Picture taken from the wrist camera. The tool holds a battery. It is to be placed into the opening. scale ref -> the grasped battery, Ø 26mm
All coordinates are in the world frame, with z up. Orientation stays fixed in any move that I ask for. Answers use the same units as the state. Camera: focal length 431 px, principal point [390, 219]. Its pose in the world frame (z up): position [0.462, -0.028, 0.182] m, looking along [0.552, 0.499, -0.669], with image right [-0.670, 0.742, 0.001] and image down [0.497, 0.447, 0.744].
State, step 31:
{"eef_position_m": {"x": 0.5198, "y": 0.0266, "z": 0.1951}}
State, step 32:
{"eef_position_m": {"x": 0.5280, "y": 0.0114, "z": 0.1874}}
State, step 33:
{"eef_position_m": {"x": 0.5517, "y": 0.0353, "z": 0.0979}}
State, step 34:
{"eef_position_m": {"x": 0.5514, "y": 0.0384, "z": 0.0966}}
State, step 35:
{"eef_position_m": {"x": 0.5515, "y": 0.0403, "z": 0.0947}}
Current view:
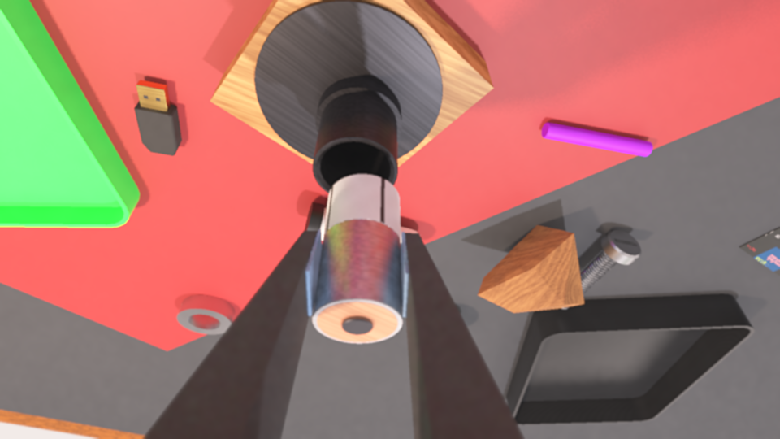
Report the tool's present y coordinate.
0.0403
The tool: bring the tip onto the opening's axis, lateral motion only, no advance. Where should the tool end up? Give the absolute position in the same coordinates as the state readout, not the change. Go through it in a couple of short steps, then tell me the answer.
Now at {"x": 0.5515, "y": 0.0403, "z": 0.0947}
Move by {"x": -0.0012, "y": -0.0059, "z": 0.0000}
x: 0.5515 - 0.0012 = 0.5503
y: 0.0403 - 0.0059 = 0.0344
z: 0.0947 + 0.0000 = 0.0947
So: {"x": 0.5503, "y": 0.0344, "z": 0.0947}
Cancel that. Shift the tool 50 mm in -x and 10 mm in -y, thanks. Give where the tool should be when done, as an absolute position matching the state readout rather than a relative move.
{"x": 0.5015, "y": 0.0303, "z": 0.0947}
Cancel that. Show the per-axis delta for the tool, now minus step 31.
{"x": 0.0317, "y": 0.0137, "z": -0.1004}
